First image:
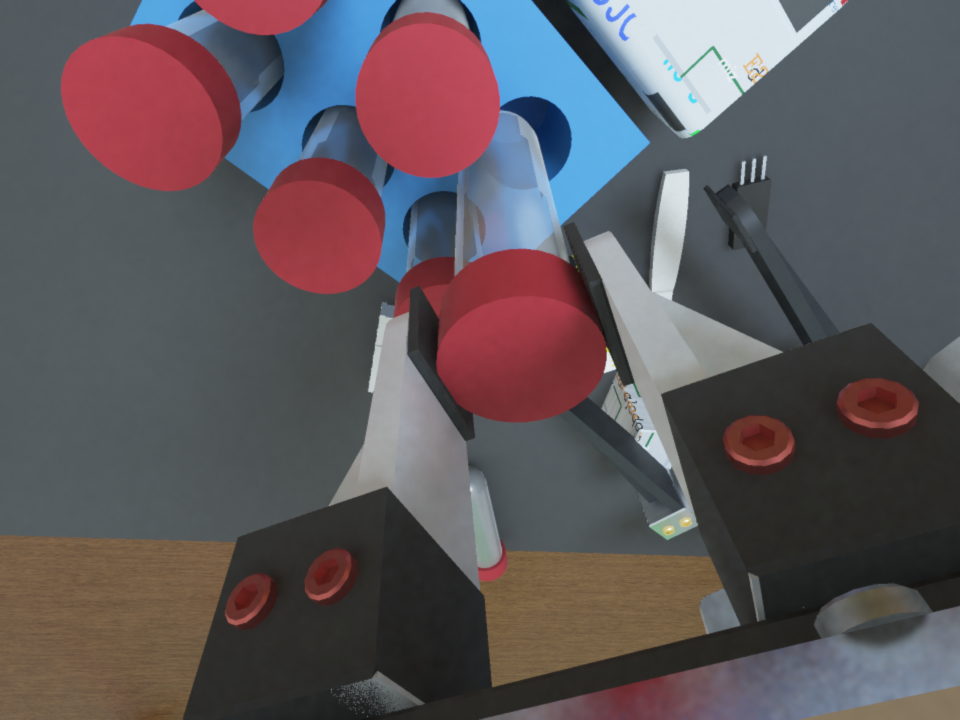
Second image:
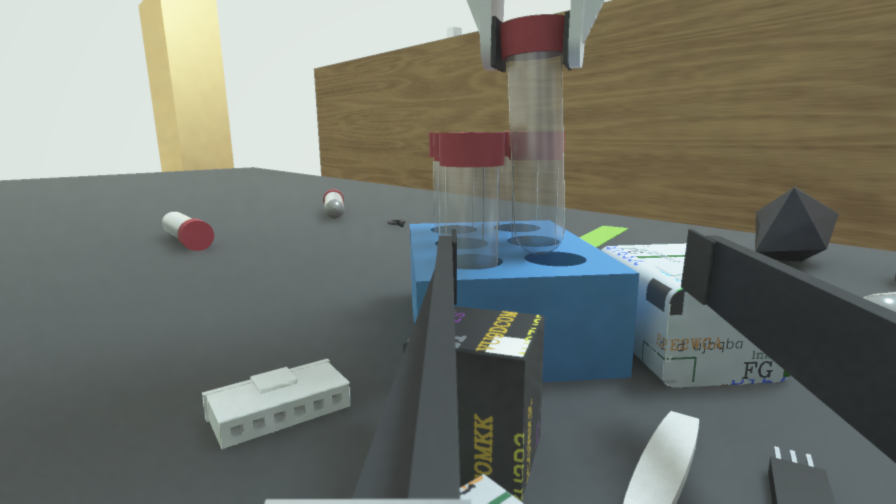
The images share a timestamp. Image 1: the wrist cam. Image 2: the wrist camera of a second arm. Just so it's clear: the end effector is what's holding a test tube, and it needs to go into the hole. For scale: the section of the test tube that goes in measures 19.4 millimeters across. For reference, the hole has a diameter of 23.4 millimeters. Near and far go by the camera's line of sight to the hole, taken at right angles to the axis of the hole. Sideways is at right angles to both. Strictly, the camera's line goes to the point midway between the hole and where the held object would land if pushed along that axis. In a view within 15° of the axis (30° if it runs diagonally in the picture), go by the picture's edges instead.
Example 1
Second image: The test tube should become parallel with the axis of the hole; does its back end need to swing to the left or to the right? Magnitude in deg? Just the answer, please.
right, 3.4°

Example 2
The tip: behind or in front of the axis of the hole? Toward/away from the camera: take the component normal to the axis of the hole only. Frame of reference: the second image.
behind
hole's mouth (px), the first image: (526, 145)
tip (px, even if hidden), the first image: (497, 140)
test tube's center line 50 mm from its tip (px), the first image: (508, 239)
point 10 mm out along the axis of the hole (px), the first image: (531, 159)
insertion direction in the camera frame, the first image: [-0.06, -0.64, 0.77]
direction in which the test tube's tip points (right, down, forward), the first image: [-0.01, -0.67, 0.74]
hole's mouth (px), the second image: (555, 258)
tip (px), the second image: (540, 253)
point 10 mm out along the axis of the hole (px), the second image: (556, 232)
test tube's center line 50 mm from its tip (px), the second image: (536, 122)
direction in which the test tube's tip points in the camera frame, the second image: [0.07, 0.97, 0.23]
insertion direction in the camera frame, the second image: [0.01, 0.97, 0.23]
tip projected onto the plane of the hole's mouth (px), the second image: (540, 254)
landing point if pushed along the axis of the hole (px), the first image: (497, 139)
